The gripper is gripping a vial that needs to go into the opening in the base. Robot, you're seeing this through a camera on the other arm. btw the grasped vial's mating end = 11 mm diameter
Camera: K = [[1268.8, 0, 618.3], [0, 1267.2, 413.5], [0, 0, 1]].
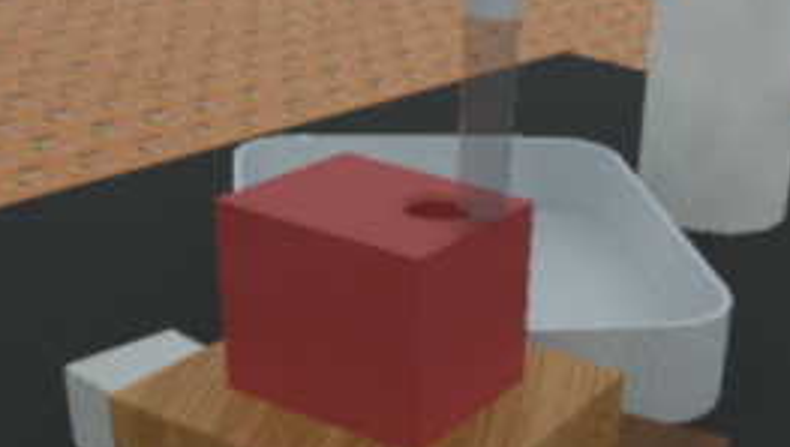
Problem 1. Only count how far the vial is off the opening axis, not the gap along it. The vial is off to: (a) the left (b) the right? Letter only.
b
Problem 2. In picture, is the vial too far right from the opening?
Yes
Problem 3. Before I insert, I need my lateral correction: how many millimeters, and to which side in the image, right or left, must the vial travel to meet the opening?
9 mm, left
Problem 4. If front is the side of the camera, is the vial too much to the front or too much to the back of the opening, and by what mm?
Too much to the front, 7 mm.
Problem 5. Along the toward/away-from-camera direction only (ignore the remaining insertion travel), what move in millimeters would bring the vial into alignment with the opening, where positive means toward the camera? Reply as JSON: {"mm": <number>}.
{"mm": -7}
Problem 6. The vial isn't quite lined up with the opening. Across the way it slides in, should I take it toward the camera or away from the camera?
away
